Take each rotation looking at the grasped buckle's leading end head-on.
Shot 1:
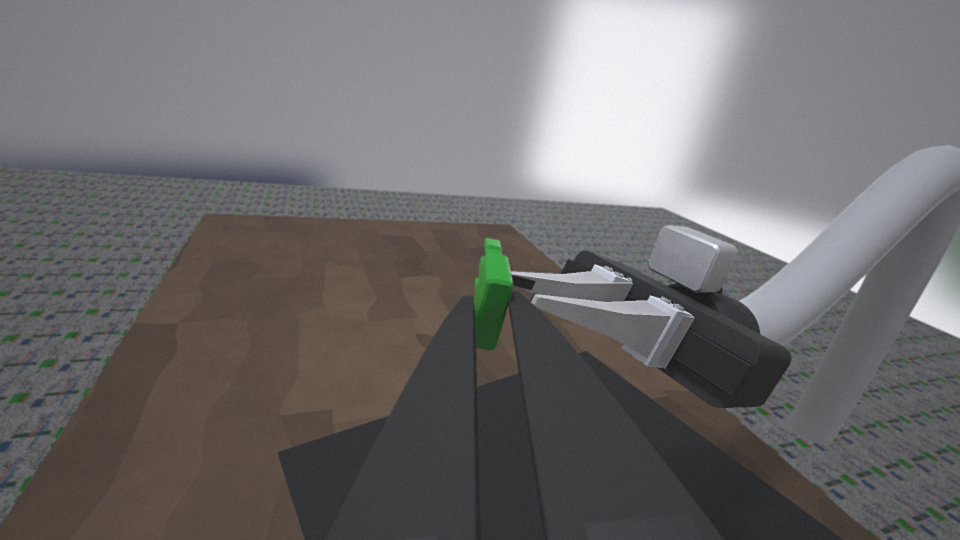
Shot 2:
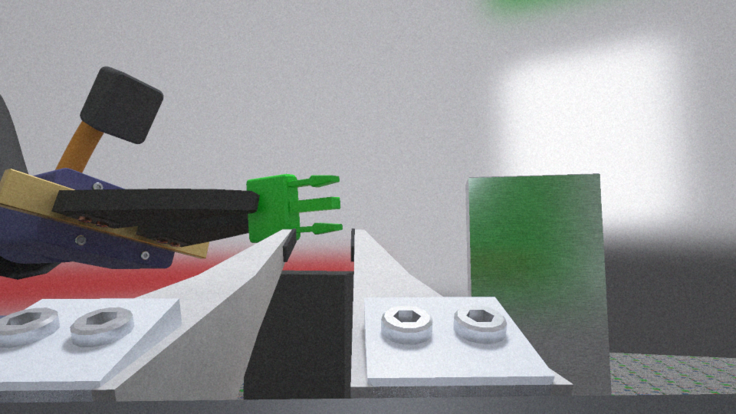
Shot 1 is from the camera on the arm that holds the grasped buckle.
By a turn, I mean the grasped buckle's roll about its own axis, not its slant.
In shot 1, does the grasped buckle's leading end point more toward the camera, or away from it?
away
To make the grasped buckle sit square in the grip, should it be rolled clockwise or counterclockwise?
clockwise
